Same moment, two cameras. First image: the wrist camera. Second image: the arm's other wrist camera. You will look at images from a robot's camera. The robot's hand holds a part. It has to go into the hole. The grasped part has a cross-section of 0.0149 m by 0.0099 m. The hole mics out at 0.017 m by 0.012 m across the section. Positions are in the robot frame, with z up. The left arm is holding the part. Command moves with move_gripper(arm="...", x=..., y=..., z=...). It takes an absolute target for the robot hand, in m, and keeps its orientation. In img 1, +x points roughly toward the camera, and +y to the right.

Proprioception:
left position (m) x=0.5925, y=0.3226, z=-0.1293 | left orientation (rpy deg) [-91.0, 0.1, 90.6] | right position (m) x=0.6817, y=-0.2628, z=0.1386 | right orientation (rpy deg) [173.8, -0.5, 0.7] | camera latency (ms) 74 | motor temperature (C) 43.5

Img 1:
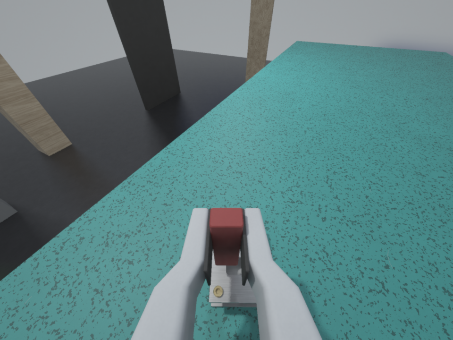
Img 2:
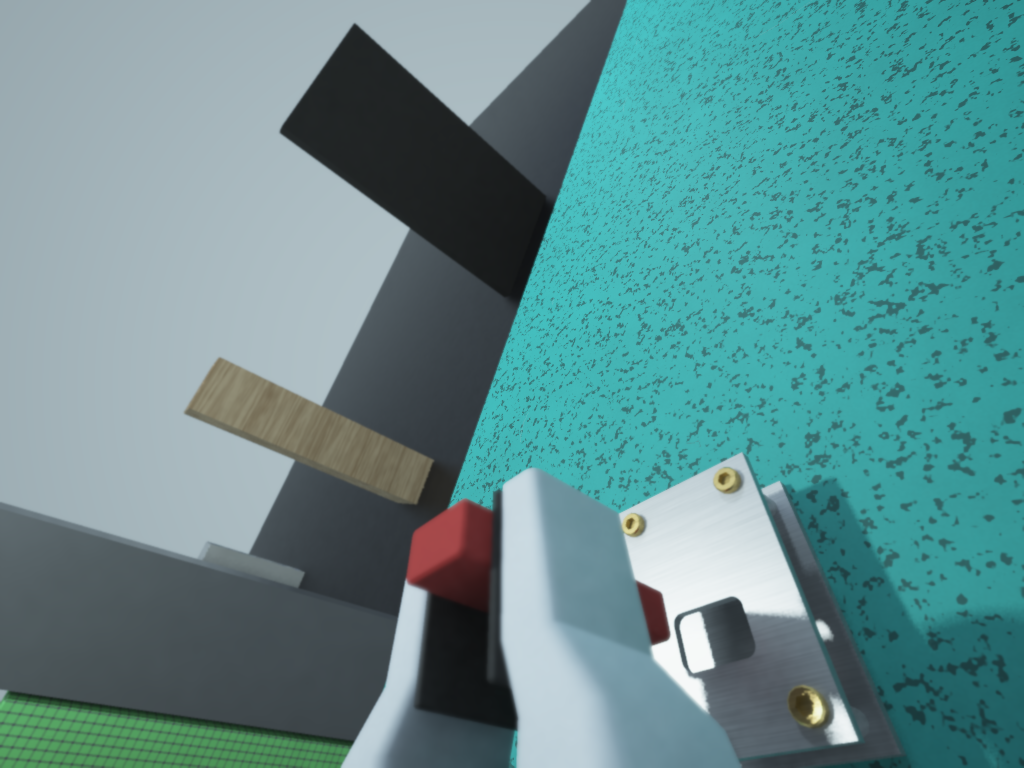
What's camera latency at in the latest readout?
74 ms
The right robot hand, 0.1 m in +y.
move_gripper(arm="right", x=0.6817, y=-0.1628, z=0.1386)
